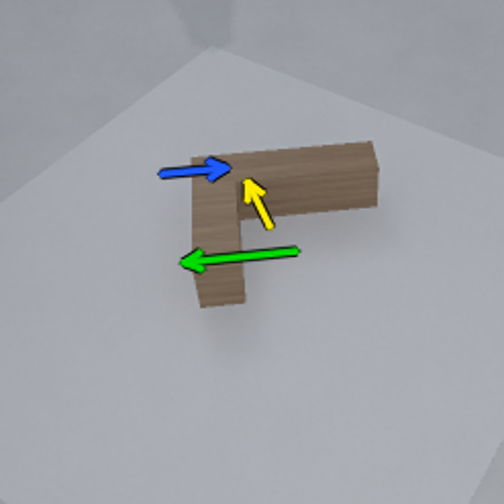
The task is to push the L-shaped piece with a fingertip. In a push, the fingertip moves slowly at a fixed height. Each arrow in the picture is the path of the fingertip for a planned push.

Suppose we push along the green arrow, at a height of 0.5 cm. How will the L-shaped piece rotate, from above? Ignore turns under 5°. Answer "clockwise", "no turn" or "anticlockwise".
clockwise
